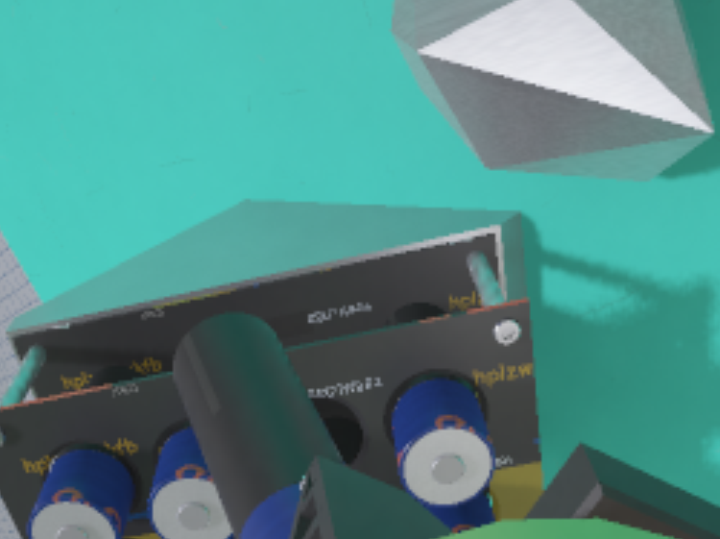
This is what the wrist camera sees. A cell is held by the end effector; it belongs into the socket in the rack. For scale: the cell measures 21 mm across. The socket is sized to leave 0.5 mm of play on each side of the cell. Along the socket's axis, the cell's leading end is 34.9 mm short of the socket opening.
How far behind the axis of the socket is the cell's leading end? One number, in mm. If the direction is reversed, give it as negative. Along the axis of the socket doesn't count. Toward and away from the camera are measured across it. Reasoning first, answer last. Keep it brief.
Leading end at [227, 362], socket at [317, 440]
Gap along the axis ≈ 34.9 mm
Pushed straight in, it lands at [238, 294]
Its miss has a component of 139.6 px toward the viewer
Scale that way ≈ 4.07 px/mm
Offset = 139.6 / 4.07 = 34.3 mm
Answer: -34.3

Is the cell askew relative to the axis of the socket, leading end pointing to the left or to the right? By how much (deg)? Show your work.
Leading end at [227, 362]
30 mm back along its center line: [272, 460]
If it were straight, that would be at [214, 439]
The difference has a component of 57.5 px to the right
At about 6.07 px/mm, that's 57.5 / 6.07 = 9.5 mm
Its rear end leans asin(9.5 / 30) = 18° that way, so its leading end points to the left
Answer: 18° left

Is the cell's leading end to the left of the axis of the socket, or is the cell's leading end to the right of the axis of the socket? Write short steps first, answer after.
Leading end at [227, 362], socket at [317, 440]
Gap along the axis ≈ 34.9 mm
Pushed straight in, it lands at [238, 294]
Its miss has a component of 87.2 px to the left
Scale that way ≈ 4.37 px/mm
Offset = 87.2 / 4.37 = 20.0 mm
Answer: Left

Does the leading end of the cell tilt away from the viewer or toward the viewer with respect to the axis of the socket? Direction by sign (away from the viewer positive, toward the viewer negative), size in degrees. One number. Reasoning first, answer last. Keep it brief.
Leading end at [227, 362]
30 mm back along its center line: [272, 460]
If it were straight, that would be at [214, 439]
The difference has a component of 23.2 px away from the viewer
At about 5.33 px/mm, that's 23.2 / 5.33 = 4.4 mm
Its rear end leans asin(4.4 / 30) = 8° that way, so its leading end points toward the viewer
Answer: -8
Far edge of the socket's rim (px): [314, 479]
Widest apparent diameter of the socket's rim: 91 px
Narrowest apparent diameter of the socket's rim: 80 px
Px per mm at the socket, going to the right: 4.1
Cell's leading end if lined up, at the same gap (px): [319, 520]
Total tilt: 20°
